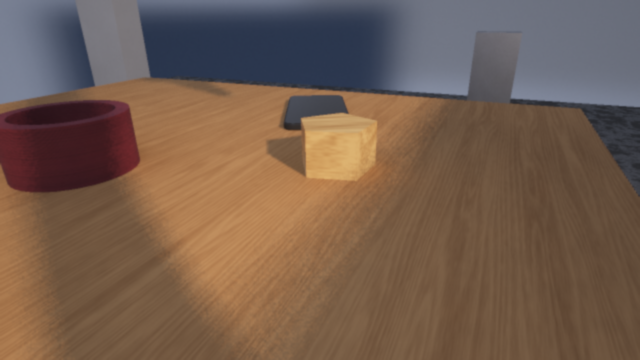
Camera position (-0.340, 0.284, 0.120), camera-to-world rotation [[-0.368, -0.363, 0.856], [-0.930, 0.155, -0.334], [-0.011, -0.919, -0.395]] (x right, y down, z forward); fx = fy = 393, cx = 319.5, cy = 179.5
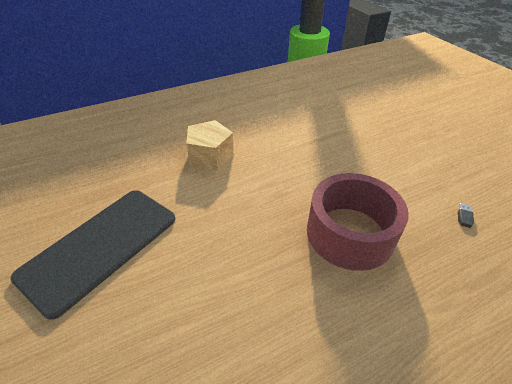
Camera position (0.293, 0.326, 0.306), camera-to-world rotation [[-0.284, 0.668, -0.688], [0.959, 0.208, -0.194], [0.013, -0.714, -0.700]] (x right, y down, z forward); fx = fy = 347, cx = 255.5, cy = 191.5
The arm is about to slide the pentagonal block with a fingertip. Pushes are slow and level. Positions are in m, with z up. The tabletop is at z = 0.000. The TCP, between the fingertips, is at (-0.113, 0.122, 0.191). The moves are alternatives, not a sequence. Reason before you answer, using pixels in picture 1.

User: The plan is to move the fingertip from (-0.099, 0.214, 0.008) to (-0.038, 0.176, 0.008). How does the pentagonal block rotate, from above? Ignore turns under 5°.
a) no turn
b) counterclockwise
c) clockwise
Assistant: Center of mass: (336, 145)
Path: (287, 186) to (307, 153)
Looking along the push, its line passes 0.026 m left of the center of mass.
Pushing on the left turns it clockwise.
Answer: c

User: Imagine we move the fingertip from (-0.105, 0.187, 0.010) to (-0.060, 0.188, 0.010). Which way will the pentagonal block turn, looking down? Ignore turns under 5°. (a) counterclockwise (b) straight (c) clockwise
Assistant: Center of mass: (336, 145)
Path: (326, 181) to (303, 160)
Looking along the push, its line passes 0.029 m left of the center of mass.
Pushing on the left turns it clockwise.
Answer: c

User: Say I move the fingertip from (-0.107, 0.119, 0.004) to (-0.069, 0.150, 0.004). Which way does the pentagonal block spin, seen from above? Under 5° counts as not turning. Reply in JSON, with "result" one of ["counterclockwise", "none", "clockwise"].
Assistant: Center of mass: (336, 145)
Path: (409, 175) to (350, 164)
The line of the push goes through the center of mass.
That leaves almost no lever to turn it.
Answer: {"result": "none"}

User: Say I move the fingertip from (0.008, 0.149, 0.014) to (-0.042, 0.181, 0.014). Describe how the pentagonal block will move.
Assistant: Center of mass: (336, 145)
Path: (317, 129) to (304, 148)
Looking along the push, its line passes 0.028 m right of the center of mass.
Pushing on the right turns it counterclockwise.
Answer: It slides, and turns counterclockwise by about 40° (seen from above).
